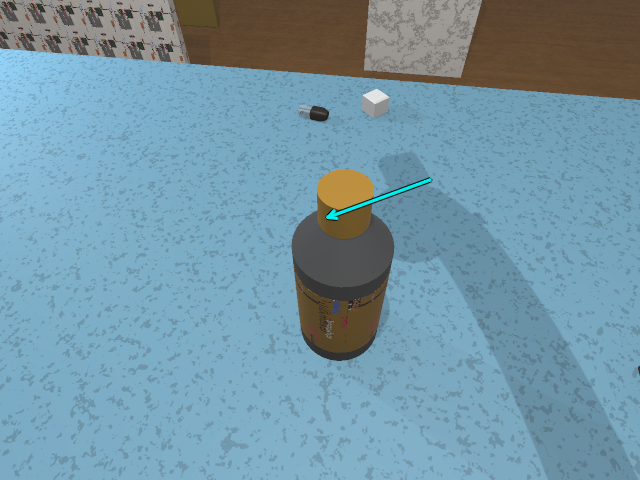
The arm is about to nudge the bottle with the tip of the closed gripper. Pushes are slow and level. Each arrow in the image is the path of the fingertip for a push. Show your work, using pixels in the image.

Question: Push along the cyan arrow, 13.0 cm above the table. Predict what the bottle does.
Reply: Center of mass: (340, 281)
Path: (430, 179) to (327, 217)
The push is 13.0 cm up, and the edge of the base is 2.9 cm past the center of mass.
Tipping takes table friction over about 0.2, and most tables have more.
Answer: It starts to tip over.
